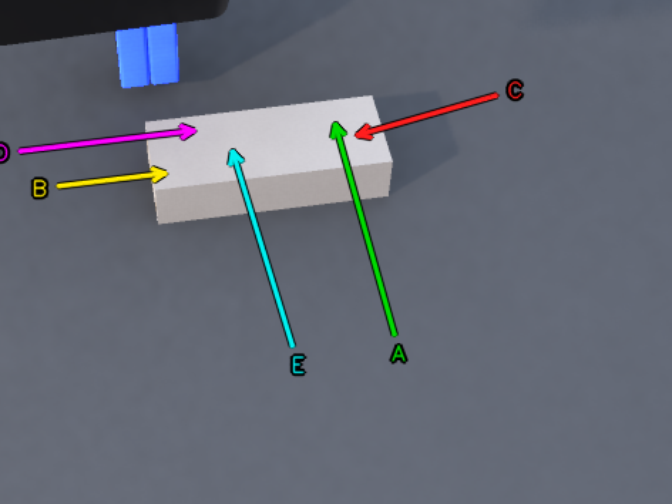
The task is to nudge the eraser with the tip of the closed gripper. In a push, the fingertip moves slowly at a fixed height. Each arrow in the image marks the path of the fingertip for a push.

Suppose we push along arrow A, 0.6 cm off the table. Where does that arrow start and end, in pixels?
From [394, 334] to [335, 124]

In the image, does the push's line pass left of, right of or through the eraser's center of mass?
Right of it

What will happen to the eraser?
It slides, and turns counterclockwise by about 45° (seen from above).
